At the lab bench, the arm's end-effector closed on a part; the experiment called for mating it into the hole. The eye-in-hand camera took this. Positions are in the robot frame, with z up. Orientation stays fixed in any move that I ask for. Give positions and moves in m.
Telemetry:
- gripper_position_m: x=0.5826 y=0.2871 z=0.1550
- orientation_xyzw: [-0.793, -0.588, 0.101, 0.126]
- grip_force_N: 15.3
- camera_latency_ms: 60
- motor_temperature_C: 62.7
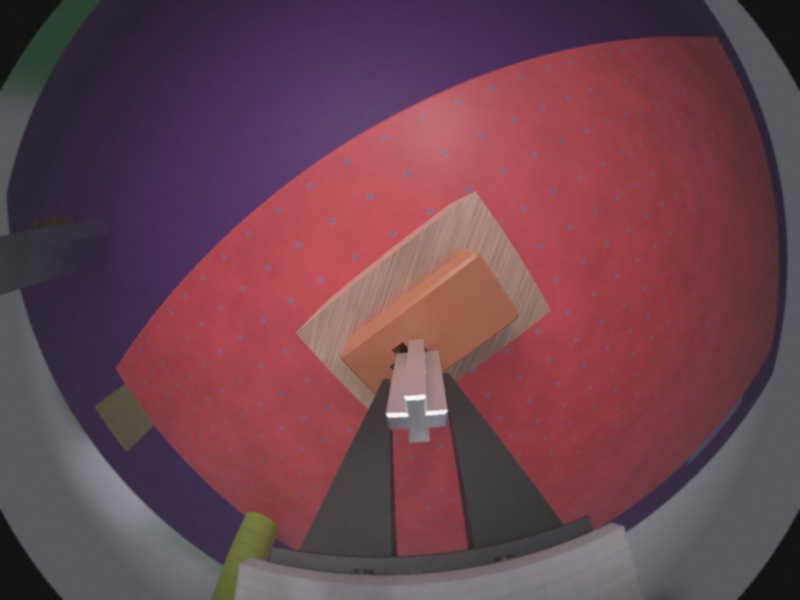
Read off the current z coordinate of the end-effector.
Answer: 0.1550
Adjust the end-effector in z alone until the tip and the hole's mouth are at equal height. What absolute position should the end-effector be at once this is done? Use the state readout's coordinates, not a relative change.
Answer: x=0.5826 y=0.2871 z=0.1516
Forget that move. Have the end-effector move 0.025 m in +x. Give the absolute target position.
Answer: x=0.6076 y=0.2871 z=0.1550
